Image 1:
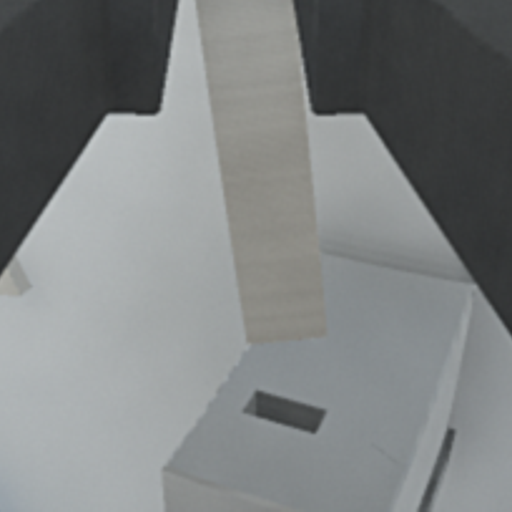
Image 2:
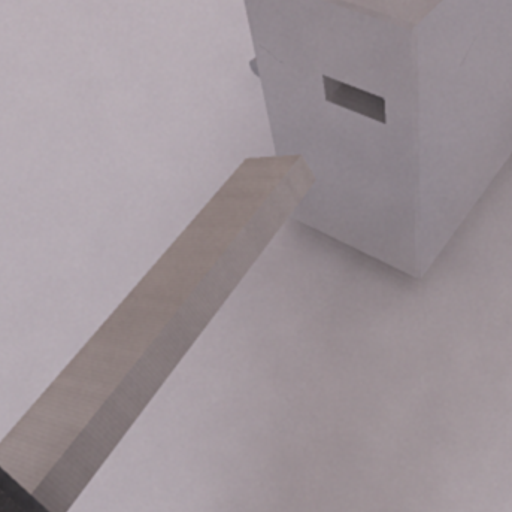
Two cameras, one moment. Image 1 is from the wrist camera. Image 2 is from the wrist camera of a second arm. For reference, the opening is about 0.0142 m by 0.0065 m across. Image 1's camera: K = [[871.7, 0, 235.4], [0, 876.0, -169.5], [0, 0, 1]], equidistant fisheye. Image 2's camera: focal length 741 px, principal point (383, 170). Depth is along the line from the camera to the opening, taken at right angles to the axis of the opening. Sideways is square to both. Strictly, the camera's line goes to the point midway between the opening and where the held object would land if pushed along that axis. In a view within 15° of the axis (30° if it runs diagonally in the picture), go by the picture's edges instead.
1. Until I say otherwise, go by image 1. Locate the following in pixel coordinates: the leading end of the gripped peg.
(286, 331)
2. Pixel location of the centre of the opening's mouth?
(285, 411)
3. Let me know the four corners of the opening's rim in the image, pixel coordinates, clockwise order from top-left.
(256, 389), (328, 410), (315, 434), (241, 412)
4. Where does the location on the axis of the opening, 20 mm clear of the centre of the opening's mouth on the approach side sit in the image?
(288, 336)
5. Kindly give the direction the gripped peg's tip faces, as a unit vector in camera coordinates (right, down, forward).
[0.12, 0.98, 0.16]
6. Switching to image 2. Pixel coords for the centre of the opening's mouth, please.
(354, 99)
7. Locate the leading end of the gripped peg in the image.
(281, 167)
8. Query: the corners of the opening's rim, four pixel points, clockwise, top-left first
(322, 74), (384, 98), (386, 124), (325, 100)
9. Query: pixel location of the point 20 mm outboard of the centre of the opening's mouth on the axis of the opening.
(290, 164)
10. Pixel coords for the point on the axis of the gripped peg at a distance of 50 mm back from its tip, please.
(81, 414)
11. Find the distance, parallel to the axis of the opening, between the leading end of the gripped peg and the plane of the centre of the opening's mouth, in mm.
22 mm
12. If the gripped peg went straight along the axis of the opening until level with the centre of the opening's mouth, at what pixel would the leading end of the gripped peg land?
(353, 94)
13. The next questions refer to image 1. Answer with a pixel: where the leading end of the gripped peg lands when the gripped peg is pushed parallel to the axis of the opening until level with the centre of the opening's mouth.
(282, 415)
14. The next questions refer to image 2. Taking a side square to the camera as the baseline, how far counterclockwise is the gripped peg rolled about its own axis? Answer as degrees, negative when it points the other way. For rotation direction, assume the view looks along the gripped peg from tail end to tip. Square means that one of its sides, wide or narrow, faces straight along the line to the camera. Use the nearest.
-32
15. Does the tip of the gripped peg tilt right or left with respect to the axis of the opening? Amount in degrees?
Left, 5°
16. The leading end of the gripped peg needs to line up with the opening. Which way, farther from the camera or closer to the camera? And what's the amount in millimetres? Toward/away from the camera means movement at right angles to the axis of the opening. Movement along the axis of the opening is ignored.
Farther, 1 mm
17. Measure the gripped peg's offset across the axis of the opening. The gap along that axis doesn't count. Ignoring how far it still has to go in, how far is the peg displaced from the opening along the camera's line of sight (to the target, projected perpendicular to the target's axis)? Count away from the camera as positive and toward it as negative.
-1 mm
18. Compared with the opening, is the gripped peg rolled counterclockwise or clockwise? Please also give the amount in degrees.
Counterclockwise, 25°
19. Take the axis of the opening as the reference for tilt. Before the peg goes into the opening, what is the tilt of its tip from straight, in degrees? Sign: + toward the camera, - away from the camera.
-5°
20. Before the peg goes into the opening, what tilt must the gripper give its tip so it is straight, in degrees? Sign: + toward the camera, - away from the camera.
+5°
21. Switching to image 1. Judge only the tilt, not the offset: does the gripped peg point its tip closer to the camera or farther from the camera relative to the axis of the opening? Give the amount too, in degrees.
Closer, 1°
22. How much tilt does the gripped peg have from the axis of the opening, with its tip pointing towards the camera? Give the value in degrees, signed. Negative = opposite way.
1
